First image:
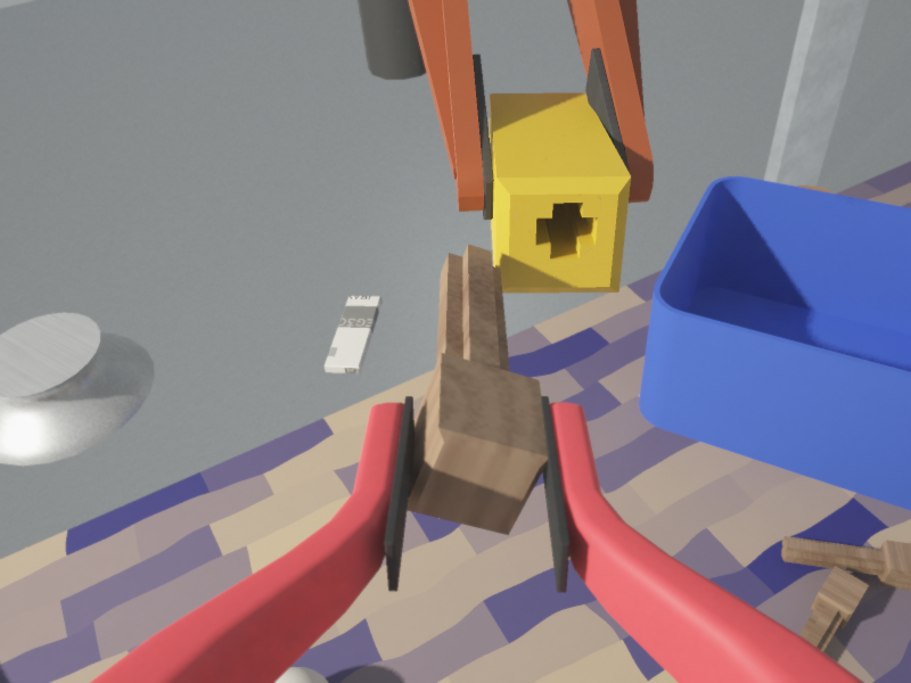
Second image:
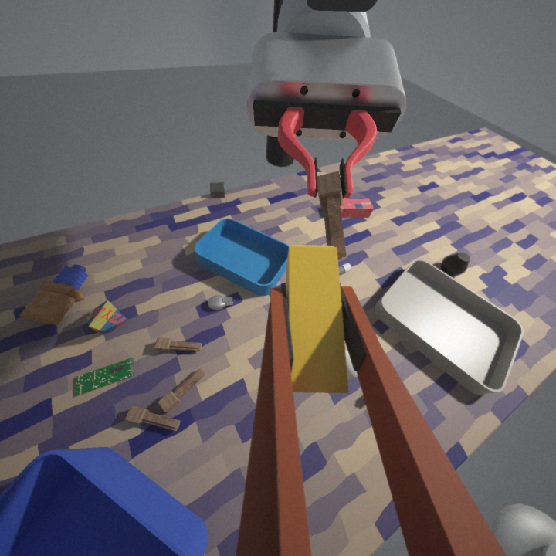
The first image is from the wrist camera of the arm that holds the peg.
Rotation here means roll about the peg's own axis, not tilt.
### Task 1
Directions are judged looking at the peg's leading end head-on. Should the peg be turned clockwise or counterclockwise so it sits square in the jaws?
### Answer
Clockwise
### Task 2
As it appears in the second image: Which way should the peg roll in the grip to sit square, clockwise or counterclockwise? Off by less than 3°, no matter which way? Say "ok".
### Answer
Clockwise
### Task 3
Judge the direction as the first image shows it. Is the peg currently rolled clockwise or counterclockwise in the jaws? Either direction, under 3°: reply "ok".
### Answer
Clockwise
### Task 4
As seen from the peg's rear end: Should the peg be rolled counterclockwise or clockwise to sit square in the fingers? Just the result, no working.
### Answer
Counterclockwise
